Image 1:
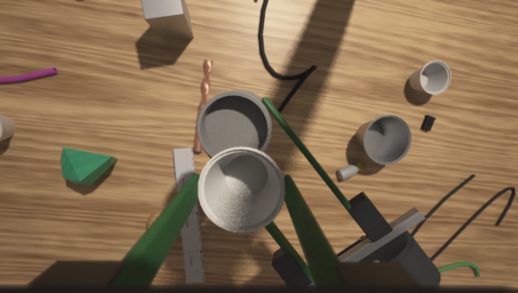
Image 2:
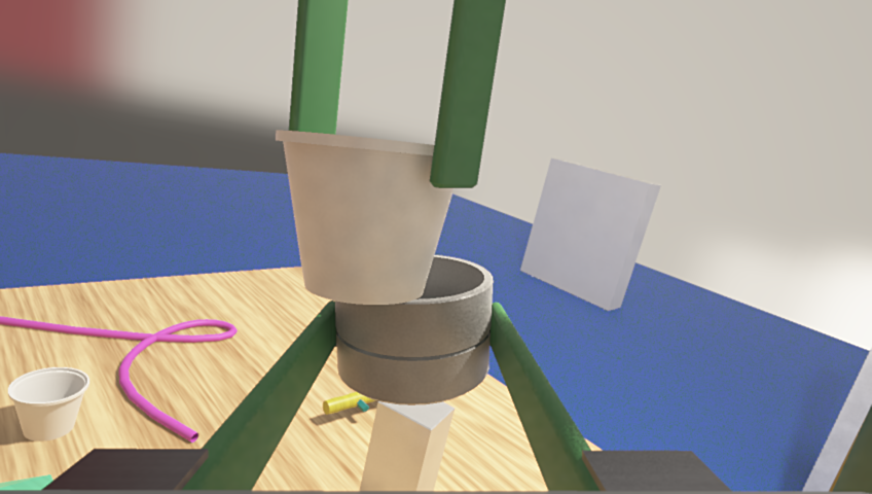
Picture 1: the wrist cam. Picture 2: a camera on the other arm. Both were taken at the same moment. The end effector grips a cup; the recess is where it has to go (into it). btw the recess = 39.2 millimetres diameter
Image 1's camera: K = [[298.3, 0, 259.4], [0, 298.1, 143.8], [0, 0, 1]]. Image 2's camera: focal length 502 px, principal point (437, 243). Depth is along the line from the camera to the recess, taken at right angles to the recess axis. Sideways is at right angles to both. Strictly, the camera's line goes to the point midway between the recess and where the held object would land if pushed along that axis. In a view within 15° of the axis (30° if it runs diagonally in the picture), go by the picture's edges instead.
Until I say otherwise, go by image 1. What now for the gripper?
Swing the cup's tail end 6° farther from the camera, pivoting on its leading end. Move the cup 17 mm left and 21 mm closer to the camera. Then push it straight in.
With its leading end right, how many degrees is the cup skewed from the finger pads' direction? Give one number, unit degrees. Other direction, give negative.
4
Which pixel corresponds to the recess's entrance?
(233, 129)
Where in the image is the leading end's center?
(246, 175)
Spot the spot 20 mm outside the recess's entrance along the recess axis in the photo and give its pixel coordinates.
(228, 136)
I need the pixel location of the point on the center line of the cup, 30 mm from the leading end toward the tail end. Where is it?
(241, 189)
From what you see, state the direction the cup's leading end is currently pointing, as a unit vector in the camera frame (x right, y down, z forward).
[0.03, -0.11, 0.99]
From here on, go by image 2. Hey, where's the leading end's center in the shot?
(364, 287)
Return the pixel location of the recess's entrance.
(414, 274)
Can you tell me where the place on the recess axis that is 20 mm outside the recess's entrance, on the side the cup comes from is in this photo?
(414, 203)
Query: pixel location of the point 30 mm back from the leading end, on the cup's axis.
(374, 153)
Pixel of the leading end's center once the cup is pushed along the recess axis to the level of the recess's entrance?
(365, 307)
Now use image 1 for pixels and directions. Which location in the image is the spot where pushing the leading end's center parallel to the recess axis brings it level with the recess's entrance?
(247, 172)
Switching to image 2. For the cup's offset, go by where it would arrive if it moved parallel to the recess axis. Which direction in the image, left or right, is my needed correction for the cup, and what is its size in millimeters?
Right, 12 mm
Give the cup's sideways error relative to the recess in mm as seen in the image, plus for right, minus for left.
-12 mm
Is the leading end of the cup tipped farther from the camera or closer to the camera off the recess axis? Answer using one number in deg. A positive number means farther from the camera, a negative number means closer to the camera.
-4
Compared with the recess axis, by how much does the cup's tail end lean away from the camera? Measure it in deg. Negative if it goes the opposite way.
4
